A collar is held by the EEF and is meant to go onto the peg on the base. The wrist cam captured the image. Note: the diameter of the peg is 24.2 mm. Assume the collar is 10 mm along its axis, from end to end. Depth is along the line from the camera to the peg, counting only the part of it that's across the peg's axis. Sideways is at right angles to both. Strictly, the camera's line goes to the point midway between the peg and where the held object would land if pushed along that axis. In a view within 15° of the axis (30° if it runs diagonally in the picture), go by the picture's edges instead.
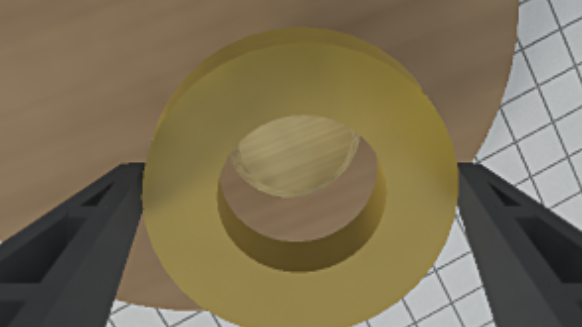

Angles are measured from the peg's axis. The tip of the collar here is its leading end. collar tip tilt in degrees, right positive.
5
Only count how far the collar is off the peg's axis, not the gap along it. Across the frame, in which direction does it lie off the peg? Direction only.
left
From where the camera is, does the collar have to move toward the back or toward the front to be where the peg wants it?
front
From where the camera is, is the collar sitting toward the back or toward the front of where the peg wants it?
back
